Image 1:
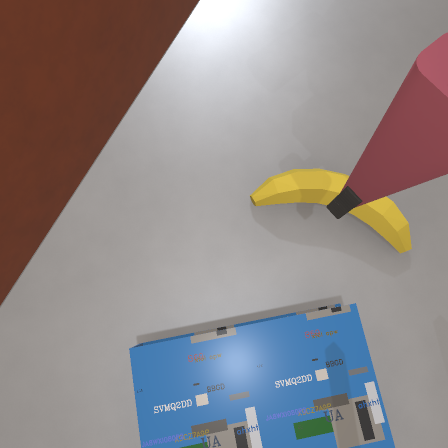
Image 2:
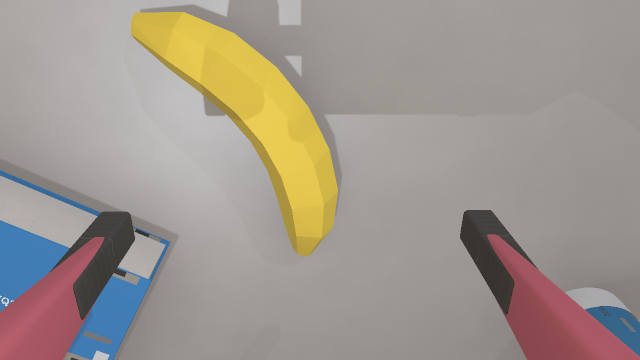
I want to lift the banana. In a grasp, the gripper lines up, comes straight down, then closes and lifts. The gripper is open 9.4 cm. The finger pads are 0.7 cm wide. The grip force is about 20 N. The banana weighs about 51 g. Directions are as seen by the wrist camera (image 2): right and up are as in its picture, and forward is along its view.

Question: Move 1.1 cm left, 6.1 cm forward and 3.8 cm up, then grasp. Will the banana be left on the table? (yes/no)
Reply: no

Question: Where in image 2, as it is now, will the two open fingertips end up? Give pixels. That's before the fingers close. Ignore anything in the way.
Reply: [167, 120] and [389, 121]

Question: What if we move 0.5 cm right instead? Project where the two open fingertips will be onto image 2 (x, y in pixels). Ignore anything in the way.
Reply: [149, 226] and [476, 224]

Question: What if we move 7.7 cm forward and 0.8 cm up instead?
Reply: [203, 190] and [408, 189]

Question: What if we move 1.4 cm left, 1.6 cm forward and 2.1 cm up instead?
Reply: [109, 156] and [402, 156]

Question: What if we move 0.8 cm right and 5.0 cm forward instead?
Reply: [207, 213] and [443, 212]

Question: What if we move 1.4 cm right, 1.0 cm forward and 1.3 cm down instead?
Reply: [191, 266] and [495, 263]

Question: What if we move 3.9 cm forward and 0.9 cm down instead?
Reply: [177, 238] and [428, 236]

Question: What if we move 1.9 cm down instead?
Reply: [133, 293] and [461, 290]

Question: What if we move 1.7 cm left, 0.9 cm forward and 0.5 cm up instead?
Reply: [90, 206] and [398, 205]
